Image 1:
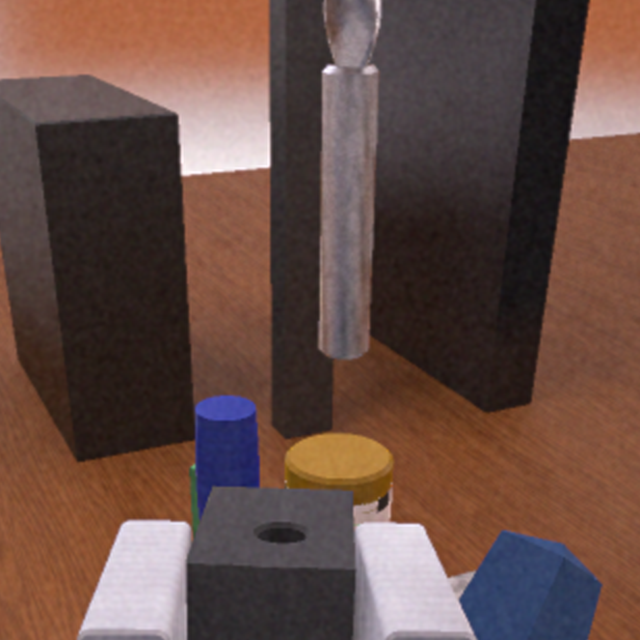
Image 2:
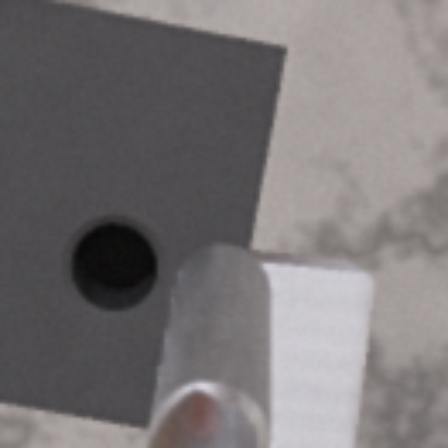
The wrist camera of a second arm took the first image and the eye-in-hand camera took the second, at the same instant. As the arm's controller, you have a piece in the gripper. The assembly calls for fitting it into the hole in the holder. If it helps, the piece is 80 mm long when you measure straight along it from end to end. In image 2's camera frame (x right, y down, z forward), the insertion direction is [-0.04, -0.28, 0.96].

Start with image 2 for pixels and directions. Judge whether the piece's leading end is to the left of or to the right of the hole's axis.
right

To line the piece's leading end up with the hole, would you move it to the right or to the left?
left

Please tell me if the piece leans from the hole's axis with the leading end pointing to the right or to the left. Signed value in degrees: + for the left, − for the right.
-2

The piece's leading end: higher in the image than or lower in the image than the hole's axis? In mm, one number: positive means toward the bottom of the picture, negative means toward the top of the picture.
-1

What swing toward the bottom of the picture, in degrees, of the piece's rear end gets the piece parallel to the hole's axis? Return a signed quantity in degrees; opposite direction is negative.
-8

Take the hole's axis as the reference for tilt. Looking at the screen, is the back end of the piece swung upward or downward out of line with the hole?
downward
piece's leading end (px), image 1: (343, 352)
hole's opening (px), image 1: (281, 532)
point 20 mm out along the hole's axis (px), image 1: (284, 400)
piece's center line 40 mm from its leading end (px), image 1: (352, 29)
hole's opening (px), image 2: (114, 268)
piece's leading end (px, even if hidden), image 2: (222, 291)
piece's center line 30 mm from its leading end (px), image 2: (211, 414)
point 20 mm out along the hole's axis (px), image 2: (106, 292)
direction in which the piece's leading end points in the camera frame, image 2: [0.00, -0.41, 0.91]
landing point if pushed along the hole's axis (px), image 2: (216, 259)
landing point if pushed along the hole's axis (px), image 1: (336, 528)
